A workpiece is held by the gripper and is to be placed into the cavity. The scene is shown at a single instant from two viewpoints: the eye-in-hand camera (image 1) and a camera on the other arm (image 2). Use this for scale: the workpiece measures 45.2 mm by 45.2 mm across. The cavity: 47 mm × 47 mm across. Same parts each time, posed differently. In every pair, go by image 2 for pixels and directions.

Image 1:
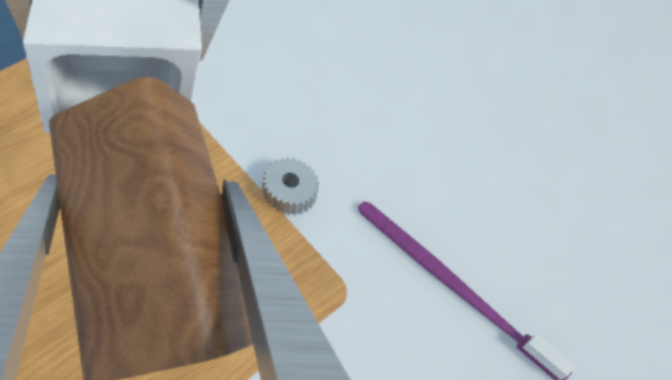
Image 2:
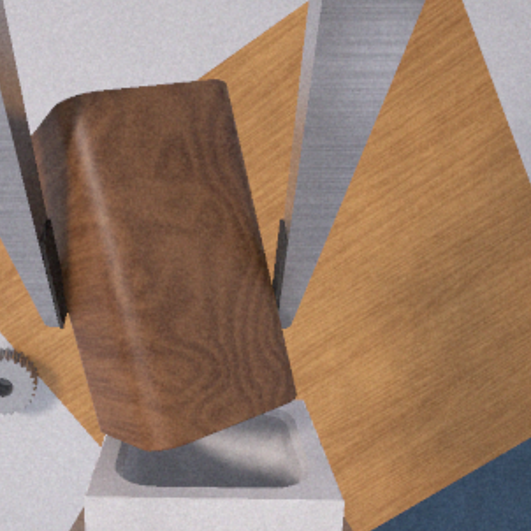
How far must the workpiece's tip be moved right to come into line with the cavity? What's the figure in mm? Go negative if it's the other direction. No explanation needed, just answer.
+5
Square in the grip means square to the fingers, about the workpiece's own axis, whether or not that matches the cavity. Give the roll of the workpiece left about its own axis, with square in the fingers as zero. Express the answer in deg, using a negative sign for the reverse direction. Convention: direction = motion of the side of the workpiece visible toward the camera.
-29.6
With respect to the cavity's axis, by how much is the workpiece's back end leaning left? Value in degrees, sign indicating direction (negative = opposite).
+14.1
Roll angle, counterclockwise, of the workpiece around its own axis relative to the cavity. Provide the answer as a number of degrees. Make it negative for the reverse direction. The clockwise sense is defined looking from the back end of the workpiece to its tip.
+30.8
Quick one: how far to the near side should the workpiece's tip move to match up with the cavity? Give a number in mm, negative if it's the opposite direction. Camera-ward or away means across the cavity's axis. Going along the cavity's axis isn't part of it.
-3
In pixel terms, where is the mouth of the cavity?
[211, 440]
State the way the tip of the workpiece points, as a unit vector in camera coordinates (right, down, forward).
[0.24, 0.96, 0.13]

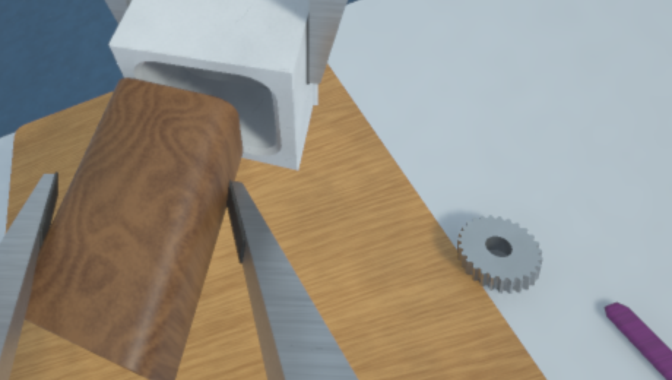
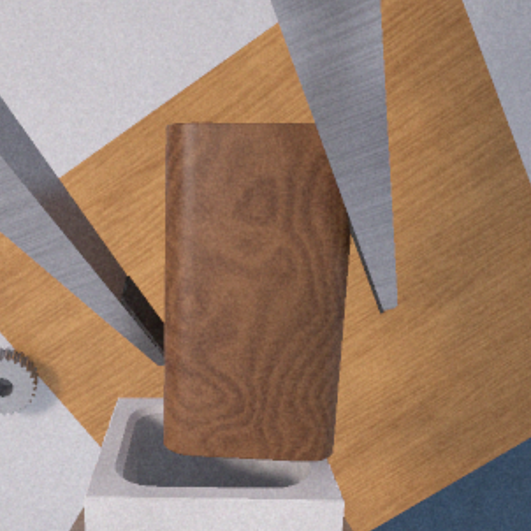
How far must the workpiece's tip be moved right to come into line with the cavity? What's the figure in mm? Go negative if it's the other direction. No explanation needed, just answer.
-10
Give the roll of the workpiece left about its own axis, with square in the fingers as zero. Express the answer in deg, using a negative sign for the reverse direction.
-14.8
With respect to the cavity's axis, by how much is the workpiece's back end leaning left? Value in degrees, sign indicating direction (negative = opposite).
-0.8
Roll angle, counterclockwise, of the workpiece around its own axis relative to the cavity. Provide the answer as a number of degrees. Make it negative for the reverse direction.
-3.4
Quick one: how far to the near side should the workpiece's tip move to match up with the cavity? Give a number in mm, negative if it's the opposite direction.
+6
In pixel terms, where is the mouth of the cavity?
[211, 440]
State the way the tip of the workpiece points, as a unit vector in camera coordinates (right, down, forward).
[-0.01, 0.97, 0.25]
